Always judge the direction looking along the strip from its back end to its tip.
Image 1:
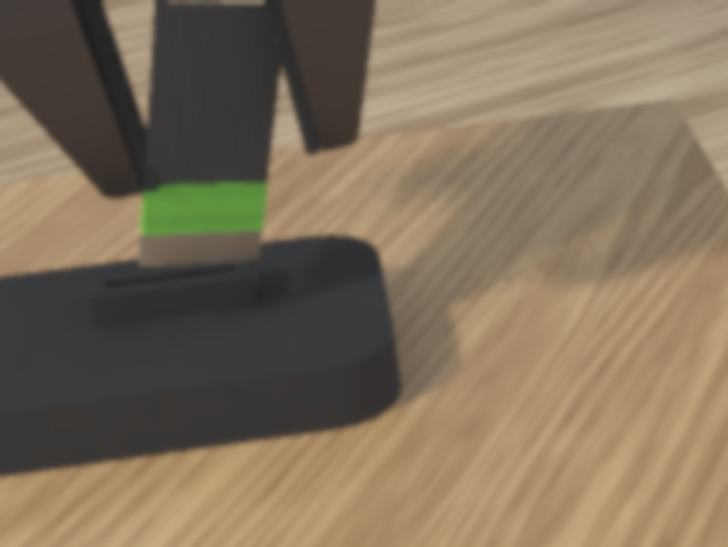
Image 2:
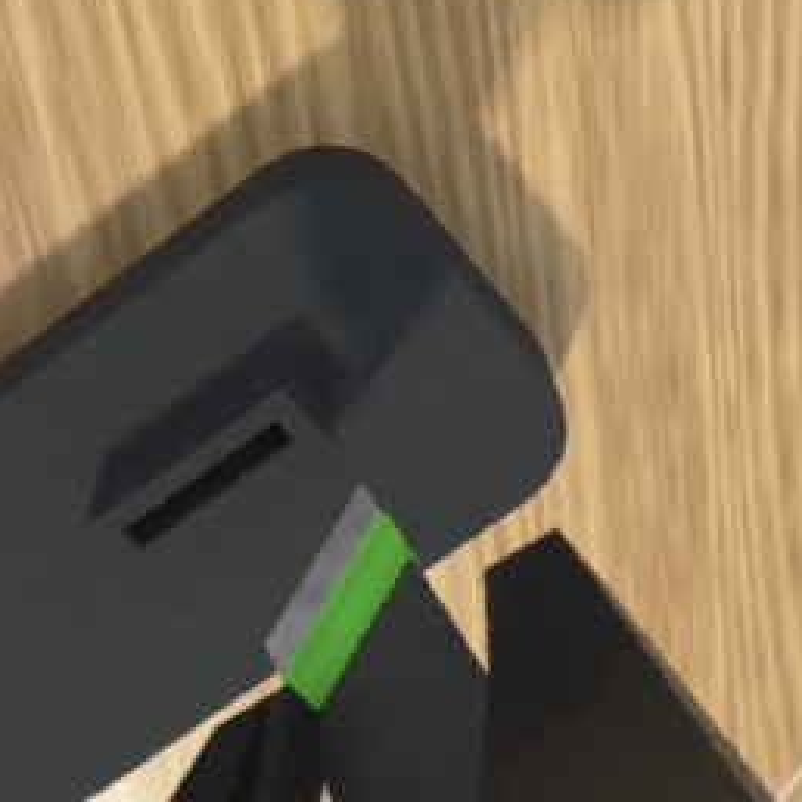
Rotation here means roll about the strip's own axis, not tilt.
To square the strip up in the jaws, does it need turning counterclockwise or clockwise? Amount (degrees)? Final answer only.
17 degrees clockwise
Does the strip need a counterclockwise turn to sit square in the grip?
No
